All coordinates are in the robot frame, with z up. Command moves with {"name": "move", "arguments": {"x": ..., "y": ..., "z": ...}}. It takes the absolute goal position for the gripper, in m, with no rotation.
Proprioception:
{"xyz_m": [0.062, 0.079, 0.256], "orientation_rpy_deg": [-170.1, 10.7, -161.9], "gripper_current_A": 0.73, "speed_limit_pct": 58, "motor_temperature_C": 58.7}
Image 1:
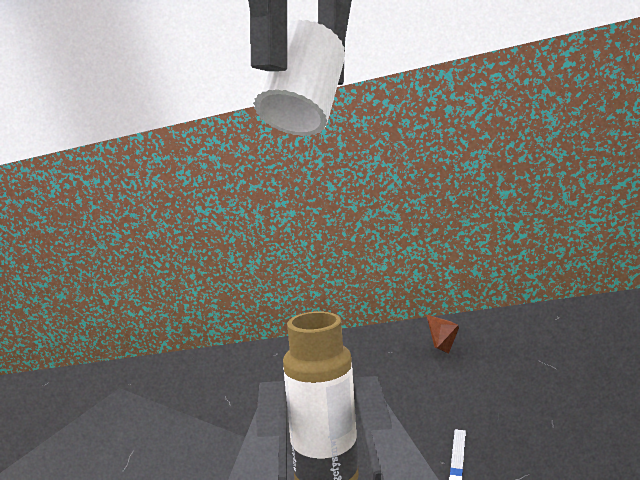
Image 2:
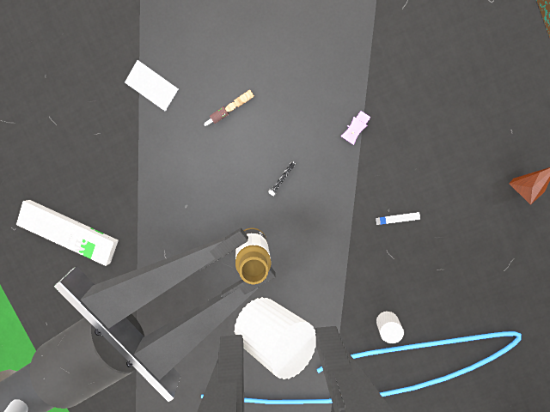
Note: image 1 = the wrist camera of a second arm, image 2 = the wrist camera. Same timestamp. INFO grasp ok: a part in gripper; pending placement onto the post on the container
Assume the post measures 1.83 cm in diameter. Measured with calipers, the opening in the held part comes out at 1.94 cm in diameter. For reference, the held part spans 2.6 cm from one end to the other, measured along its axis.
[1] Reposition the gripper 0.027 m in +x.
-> {"name": "move", "arguments": {"x": 0.089, "y": 0.079, "z": 0.256}}
